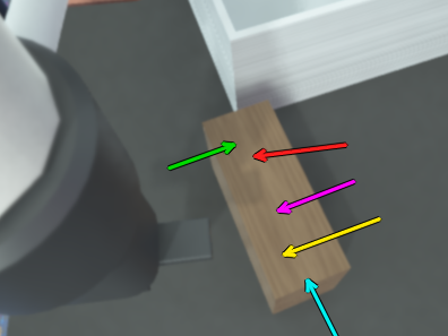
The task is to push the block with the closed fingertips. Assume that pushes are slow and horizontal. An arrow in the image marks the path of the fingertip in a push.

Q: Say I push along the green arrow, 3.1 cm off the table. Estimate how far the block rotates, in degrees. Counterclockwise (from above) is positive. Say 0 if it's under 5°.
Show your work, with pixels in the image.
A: The push goes from [169, 168] to [233, 145].
In the image, it goes mostly right.
The center of mass is at [270, 209].
The push's line passes above the center of mass.
Pushing right, above the center of mass, turns it clockwise.
Answer: -21
